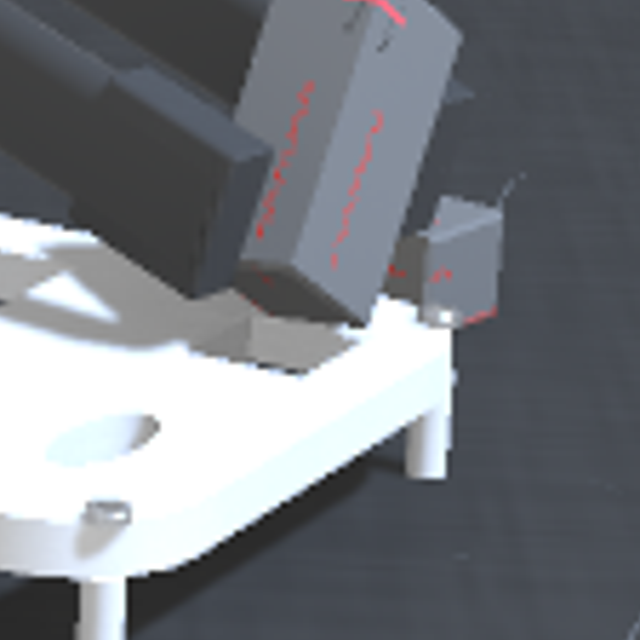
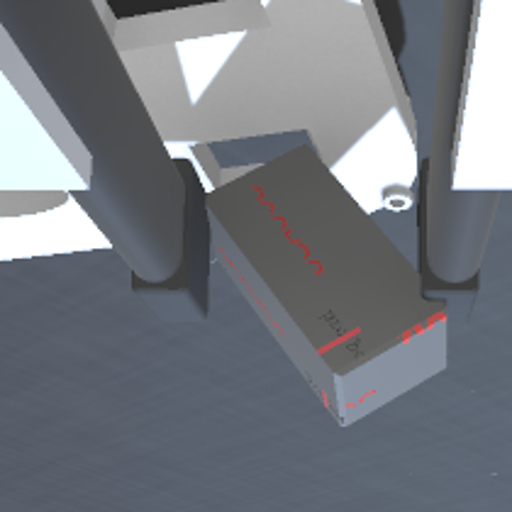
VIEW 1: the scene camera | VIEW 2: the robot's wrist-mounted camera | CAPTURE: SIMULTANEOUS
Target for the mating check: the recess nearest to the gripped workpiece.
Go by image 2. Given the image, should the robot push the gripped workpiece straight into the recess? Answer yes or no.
No. Tilt the gripped workpiece's back end 32.2° left and 13.4° away from the camera, pivoting on its tip. Turn it 12.5° counterclockwise, as seen from its back end. Then guide it straight in.
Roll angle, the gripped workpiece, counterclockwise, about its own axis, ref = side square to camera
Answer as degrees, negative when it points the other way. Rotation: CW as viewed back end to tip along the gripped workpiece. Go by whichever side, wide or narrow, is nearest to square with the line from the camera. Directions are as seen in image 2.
-17.7
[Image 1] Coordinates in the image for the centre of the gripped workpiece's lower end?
(278, 295)
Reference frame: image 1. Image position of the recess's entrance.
(275, 341)
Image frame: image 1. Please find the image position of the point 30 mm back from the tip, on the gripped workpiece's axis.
(351, 66)
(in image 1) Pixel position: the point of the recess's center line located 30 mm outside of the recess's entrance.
(293, 99)
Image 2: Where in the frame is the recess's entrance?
(259, 167)
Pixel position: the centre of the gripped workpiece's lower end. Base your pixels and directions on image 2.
(257, 197)
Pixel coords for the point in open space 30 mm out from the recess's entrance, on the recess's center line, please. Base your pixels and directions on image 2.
(249, 333)
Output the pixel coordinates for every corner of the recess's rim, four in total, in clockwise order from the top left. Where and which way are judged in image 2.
(186, 148), (305, 132), (330, 186), (218, 200)
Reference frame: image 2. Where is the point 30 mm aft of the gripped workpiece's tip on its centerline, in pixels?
(359, 325)
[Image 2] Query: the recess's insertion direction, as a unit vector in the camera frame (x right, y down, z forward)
[0.00, -0.86, 0.51]
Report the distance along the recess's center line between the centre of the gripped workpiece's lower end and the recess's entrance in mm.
5.8 mm
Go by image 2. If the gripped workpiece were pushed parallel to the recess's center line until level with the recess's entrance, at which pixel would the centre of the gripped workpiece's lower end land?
(259, 167)
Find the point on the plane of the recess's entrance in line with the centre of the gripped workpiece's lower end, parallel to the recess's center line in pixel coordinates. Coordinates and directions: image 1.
(274, 341)
